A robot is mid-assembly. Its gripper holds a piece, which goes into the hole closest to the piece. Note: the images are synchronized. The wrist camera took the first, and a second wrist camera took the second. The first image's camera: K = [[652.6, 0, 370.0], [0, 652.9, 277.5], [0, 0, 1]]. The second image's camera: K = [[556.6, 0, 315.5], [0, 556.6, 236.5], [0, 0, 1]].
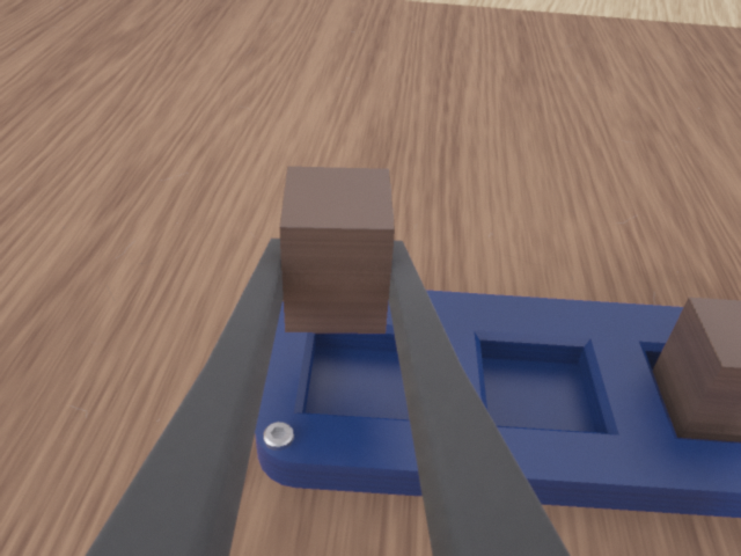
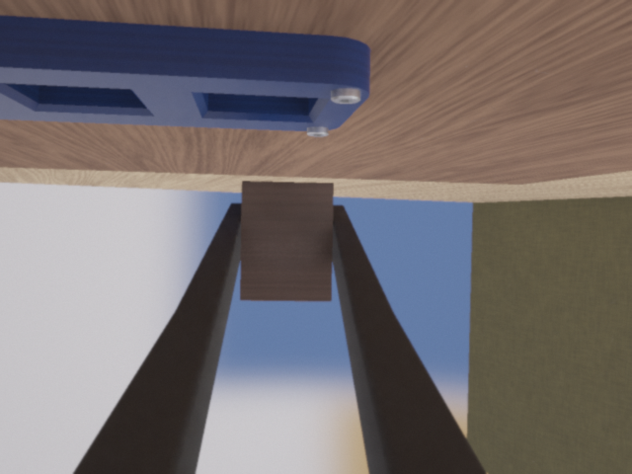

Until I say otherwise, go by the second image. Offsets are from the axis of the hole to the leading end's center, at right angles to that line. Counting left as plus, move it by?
6.9 mm
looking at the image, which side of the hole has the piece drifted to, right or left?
right
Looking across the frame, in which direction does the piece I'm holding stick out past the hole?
To the right.
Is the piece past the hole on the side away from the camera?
Yes
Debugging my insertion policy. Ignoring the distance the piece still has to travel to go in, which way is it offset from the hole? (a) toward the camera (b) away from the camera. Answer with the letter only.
b
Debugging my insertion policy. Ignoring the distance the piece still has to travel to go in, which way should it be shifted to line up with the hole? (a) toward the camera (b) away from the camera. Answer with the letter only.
a
